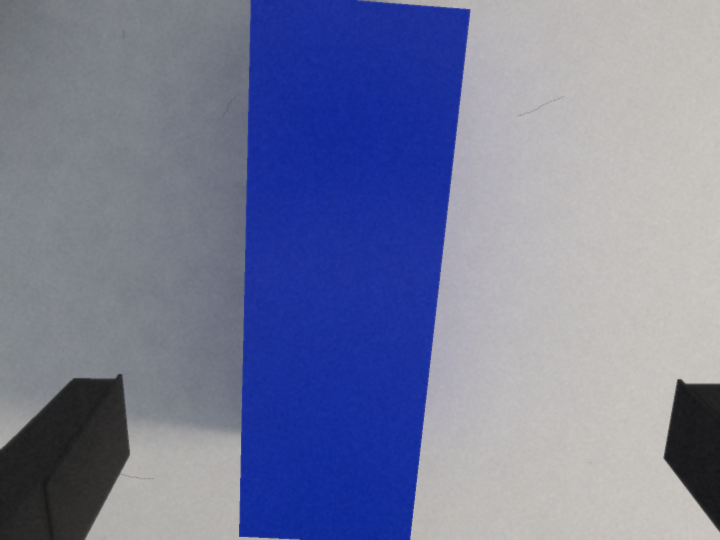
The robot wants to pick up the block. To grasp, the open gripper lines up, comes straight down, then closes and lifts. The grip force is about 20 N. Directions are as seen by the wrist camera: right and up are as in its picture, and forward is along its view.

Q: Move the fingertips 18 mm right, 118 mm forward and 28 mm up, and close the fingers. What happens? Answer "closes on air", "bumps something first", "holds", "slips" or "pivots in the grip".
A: bumps something first

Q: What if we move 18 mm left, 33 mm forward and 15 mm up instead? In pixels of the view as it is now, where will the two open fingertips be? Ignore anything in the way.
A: (96, 318) and (526, 322)
